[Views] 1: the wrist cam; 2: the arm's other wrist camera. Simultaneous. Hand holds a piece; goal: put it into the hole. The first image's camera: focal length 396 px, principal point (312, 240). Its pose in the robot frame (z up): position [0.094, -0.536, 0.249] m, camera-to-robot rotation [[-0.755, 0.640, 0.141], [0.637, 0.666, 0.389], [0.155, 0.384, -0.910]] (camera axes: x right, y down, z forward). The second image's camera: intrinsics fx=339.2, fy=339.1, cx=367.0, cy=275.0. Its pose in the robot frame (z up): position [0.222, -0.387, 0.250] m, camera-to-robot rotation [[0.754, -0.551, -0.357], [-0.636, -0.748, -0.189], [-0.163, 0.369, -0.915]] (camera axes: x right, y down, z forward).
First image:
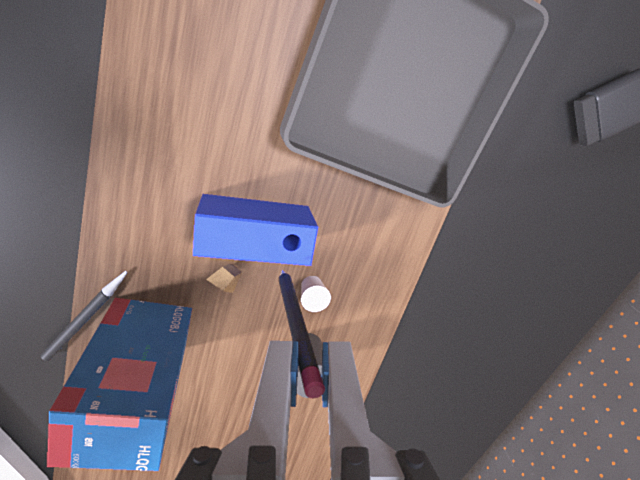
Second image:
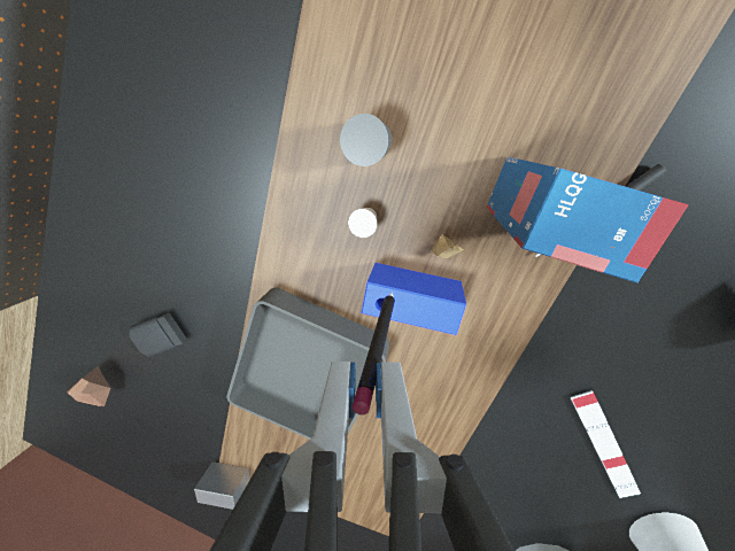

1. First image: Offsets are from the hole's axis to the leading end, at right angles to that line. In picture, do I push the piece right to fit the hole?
Yes

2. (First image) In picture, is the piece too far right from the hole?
No

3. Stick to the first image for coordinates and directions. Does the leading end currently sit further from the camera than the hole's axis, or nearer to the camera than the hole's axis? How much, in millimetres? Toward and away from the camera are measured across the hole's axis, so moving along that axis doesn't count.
Further, 12.2 mm

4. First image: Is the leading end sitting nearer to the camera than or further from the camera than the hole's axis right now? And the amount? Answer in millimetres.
Further, 12.2 mm

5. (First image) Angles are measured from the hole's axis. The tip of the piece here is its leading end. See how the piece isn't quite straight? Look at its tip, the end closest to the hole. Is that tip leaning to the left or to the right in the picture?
Left

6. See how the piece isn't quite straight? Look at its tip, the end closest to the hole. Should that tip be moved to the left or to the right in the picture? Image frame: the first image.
Right

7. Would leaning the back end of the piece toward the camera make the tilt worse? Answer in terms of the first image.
Yes

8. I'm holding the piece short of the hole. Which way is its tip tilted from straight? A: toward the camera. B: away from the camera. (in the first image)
B
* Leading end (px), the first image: (282, 271)
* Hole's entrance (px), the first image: (291, 242)
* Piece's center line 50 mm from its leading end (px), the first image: (294, 316)
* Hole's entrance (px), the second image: (382, 304)
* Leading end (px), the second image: (391, 292)
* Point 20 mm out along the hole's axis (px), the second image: (379, 318)
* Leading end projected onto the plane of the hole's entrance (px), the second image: (392, 287)
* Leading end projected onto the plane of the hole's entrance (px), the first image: (281, 264)

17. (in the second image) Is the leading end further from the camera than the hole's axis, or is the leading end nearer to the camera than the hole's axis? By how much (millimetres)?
Nearer, 14.6 mm

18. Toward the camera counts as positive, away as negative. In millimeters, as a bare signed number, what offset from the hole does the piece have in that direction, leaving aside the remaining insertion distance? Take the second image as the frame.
14.6

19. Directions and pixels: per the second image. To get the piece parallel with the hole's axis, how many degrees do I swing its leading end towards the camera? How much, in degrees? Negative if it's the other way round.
-3

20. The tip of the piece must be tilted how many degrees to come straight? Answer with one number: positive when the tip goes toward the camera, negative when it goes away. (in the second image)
-3°
